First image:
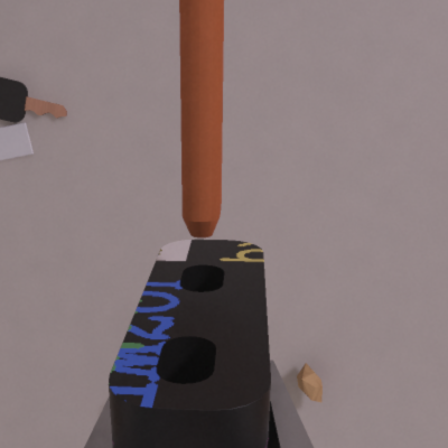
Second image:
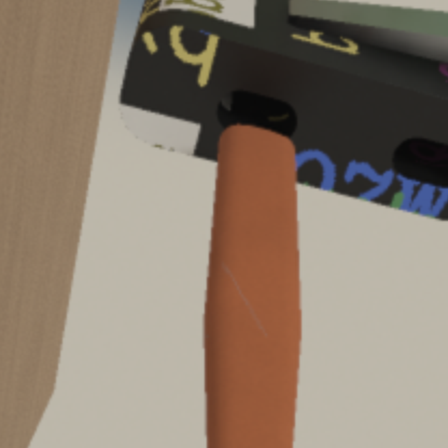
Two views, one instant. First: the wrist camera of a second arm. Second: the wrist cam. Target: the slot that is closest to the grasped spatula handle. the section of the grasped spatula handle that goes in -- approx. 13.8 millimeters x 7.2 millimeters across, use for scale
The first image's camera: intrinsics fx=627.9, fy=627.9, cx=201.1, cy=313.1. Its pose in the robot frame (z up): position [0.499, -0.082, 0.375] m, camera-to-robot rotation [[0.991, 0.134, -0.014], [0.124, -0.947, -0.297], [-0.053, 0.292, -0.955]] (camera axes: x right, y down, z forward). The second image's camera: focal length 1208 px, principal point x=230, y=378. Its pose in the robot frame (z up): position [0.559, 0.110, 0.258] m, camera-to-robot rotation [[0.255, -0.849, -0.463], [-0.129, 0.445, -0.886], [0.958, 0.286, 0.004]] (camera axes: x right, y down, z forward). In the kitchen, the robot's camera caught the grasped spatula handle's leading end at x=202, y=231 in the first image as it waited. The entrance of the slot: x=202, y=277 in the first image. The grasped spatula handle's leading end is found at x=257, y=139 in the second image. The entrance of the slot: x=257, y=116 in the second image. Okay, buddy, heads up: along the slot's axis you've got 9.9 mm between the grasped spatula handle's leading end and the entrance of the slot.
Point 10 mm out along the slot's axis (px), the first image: x=202, y=230
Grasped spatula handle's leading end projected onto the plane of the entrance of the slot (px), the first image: x=202, y=278

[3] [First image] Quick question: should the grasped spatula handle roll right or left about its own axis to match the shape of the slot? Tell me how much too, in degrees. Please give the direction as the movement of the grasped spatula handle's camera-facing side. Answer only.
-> 0°

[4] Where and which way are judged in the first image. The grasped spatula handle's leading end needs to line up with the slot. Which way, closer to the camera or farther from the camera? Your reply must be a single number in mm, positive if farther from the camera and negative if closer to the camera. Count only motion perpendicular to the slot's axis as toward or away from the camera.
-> 0

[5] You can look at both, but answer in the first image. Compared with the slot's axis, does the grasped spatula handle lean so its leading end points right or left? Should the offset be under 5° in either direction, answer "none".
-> none
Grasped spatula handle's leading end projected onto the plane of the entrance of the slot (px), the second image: x=258, y=117
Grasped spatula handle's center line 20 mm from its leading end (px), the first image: x=202, y=127
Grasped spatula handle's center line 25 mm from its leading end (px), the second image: x=255, y=202
